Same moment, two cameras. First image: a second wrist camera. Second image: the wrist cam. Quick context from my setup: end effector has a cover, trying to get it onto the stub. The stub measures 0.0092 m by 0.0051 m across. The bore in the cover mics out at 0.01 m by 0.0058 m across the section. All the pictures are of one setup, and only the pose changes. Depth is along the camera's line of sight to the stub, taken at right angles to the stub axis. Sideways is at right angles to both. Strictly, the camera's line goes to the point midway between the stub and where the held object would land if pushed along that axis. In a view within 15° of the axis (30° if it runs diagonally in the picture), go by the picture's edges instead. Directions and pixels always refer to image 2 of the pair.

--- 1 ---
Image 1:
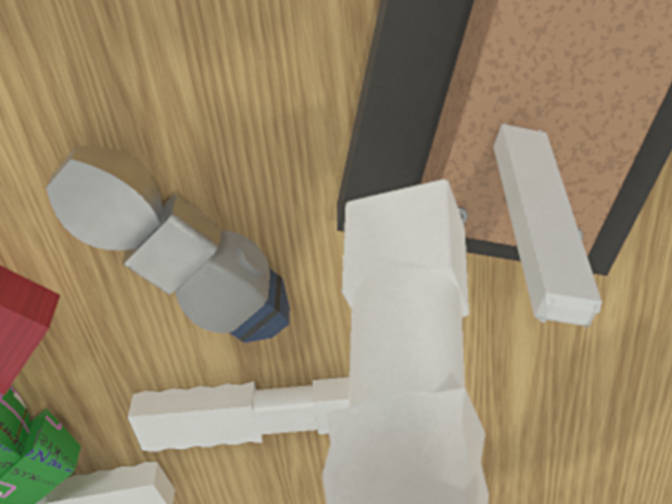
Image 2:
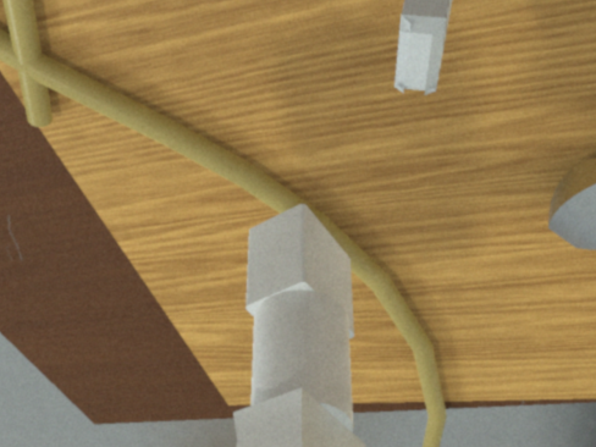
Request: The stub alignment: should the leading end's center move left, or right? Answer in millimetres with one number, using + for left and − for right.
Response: -9
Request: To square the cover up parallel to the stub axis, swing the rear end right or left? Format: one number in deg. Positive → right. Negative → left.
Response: -12
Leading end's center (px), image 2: (300, 244)

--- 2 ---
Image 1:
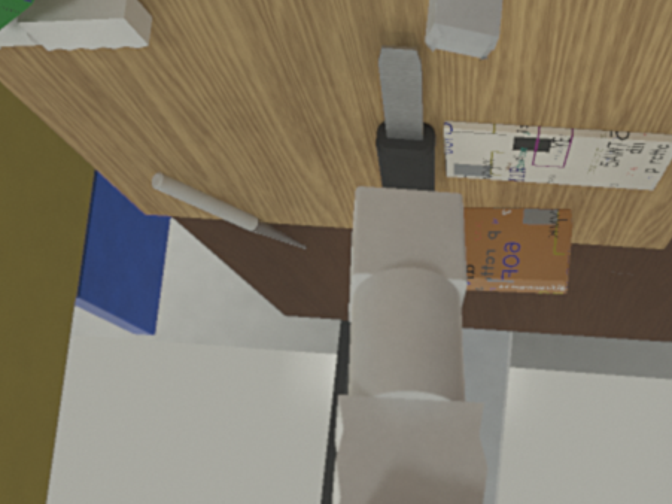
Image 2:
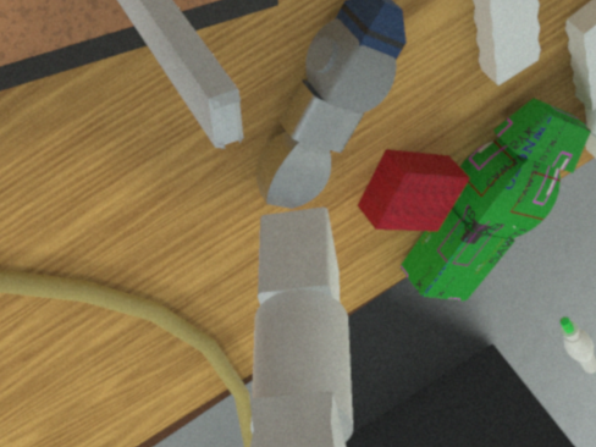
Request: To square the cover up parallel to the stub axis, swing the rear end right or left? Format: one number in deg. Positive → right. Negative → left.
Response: +24
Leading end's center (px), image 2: (300, 244)

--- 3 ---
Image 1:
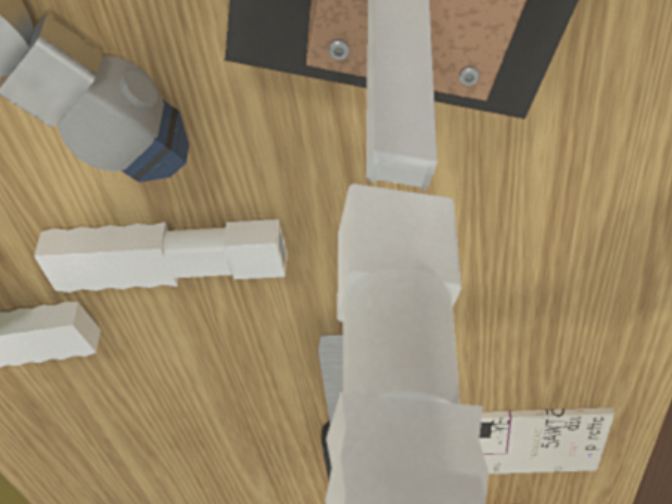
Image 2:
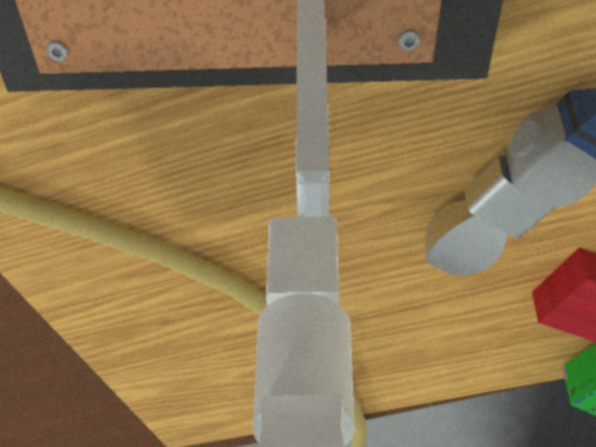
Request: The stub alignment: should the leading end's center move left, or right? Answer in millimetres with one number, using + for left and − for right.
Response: -1
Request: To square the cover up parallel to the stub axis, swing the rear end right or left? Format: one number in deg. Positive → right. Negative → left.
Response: 0
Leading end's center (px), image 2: (304, 251)
